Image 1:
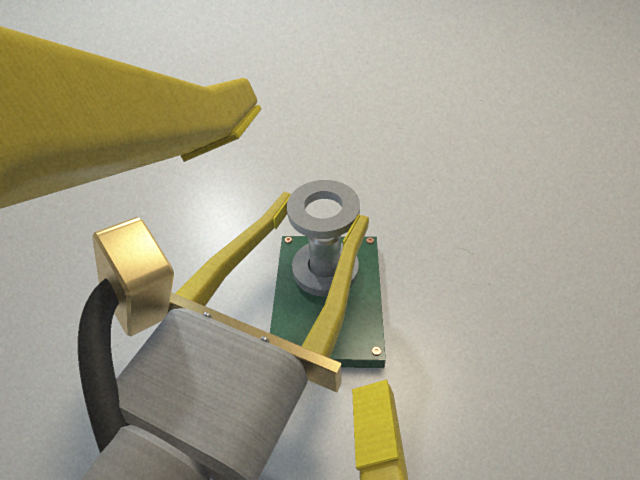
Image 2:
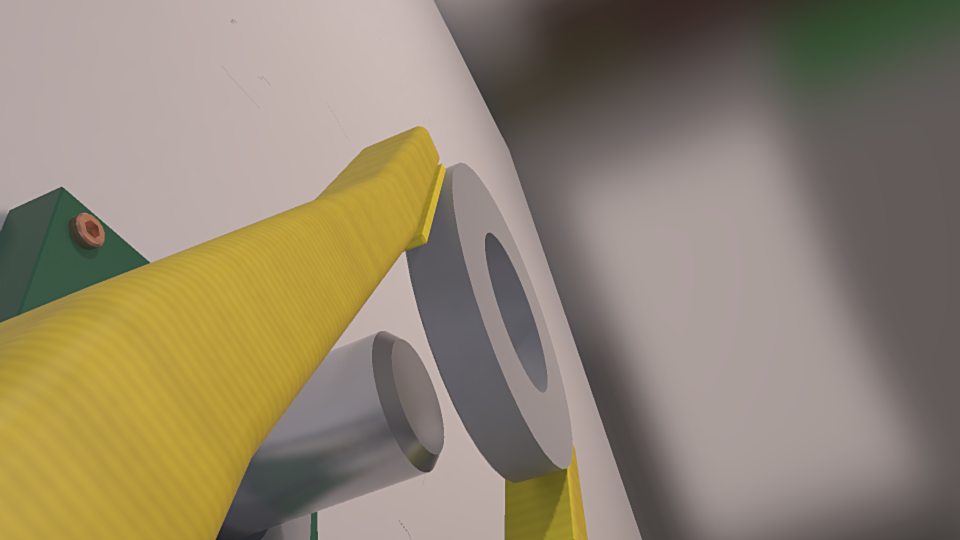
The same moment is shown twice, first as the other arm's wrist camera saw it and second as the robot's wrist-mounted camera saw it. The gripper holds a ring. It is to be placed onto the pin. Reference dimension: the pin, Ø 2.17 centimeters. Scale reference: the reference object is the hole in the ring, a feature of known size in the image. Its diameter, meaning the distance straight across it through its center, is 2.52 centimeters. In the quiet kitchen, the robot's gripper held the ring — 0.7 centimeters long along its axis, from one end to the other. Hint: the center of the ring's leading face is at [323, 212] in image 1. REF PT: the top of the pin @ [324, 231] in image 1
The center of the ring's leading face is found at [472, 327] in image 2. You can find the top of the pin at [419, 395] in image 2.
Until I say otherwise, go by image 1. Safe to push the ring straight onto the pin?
Not yet. Tilt the ring's rear end 3° away from the camera, pivoting on its leading end. Shift the ring 8.0 mm towards the camera. Then slide it straight on.
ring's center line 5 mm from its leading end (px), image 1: [323, 206]
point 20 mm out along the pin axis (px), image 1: [323, 209]
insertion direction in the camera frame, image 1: [0.03, 0.69, 0.72]
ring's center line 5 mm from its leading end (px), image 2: [503, 316]
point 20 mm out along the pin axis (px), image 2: [546, 348]
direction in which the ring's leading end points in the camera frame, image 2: [-0.92, 0.33, 0.20]
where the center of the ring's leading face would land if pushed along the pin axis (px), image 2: [412, 350]
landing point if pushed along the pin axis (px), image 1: [324, 223]

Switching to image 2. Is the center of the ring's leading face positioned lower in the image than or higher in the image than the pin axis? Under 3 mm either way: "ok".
higher

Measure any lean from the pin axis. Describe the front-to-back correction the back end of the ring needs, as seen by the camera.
Leaning away from the camera
